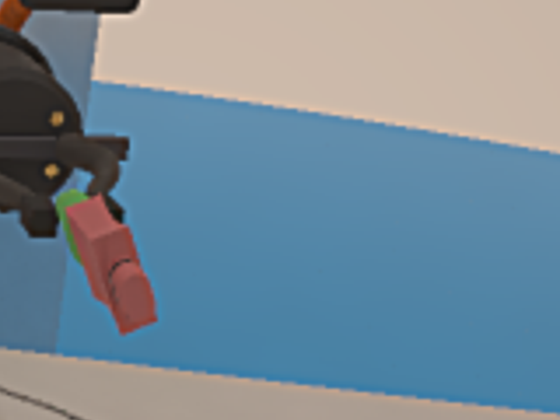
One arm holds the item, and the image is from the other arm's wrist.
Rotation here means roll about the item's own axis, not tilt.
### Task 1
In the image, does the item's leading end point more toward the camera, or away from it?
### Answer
toward

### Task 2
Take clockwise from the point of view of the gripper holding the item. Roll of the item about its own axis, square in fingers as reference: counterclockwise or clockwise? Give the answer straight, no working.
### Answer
clockwise

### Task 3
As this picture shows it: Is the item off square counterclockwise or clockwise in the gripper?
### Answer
counterclockwise

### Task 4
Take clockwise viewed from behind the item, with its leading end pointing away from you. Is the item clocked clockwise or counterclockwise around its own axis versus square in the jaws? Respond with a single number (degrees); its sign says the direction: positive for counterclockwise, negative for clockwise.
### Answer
-23

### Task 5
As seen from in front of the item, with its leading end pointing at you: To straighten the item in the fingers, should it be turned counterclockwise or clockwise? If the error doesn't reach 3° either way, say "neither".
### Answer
clockwise
